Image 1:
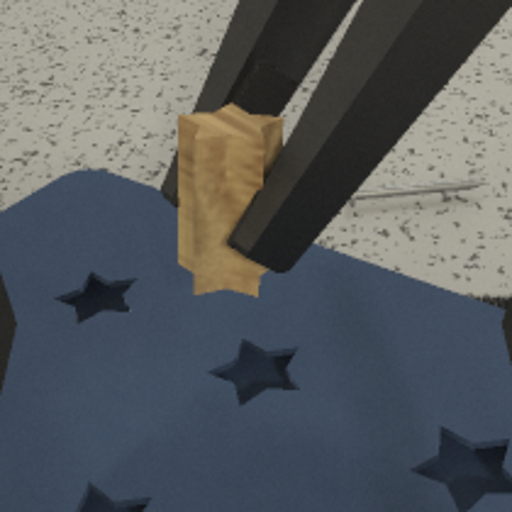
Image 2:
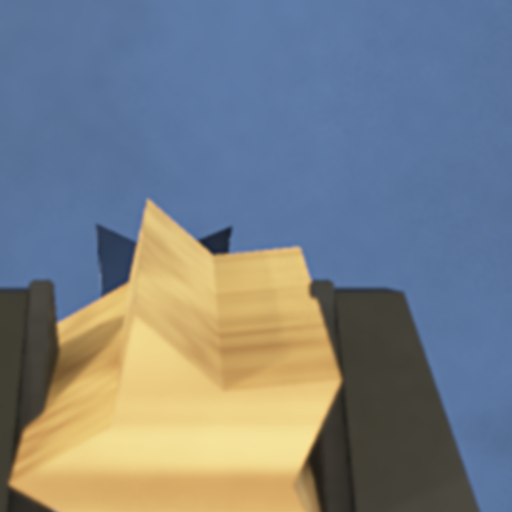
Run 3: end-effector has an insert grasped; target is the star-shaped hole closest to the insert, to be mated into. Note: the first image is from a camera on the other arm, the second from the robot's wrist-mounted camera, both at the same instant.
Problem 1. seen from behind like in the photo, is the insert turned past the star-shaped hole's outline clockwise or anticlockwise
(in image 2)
clockwise
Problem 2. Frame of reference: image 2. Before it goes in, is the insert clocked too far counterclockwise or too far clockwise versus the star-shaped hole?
clockwise
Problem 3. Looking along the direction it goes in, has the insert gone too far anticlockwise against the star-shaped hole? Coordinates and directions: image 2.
No
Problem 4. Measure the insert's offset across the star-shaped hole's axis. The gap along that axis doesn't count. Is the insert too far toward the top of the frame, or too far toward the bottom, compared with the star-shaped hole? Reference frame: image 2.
Too far toward the top
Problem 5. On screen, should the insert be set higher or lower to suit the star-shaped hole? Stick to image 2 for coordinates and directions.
lower
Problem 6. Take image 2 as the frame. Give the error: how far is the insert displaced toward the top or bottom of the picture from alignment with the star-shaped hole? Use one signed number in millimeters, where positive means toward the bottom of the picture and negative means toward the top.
-4 mm
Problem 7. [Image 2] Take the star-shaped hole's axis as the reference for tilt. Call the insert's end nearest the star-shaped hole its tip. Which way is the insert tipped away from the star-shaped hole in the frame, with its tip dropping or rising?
rising
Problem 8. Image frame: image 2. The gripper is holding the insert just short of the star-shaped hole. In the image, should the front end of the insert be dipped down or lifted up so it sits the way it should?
down
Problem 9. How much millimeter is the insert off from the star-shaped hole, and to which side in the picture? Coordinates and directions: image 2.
3 mm to the right
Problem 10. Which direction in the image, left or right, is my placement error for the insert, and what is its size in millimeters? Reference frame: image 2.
Right, 3 mm
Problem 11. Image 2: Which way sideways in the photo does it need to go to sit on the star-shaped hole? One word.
left
